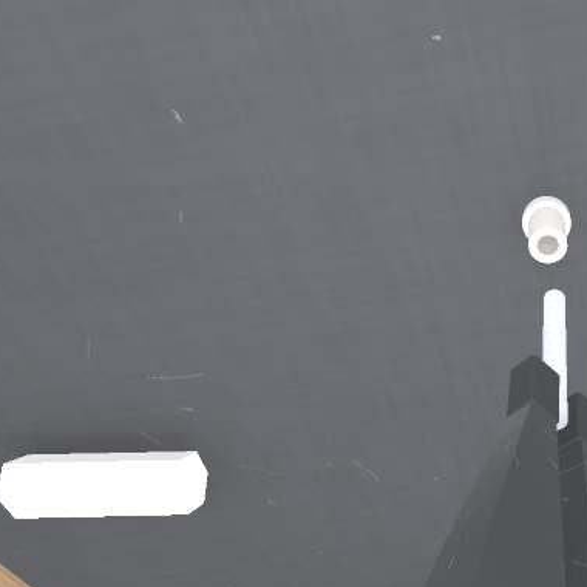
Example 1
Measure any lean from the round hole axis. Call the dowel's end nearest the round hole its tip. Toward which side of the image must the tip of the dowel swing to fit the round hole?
Left
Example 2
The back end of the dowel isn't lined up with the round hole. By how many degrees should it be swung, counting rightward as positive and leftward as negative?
+2.2°
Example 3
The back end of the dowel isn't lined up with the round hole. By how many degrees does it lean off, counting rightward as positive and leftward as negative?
-2.2°
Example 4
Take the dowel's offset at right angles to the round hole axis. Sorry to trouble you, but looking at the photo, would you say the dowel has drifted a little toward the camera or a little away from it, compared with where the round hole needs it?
away
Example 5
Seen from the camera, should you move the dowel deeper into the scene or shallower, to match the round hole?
Shallower
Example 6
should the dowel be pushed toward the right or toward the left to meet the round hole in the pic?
toward the left
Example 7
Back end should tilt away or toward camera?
toward
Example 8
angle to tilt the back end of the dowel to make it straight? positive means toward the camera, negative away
+2.1°
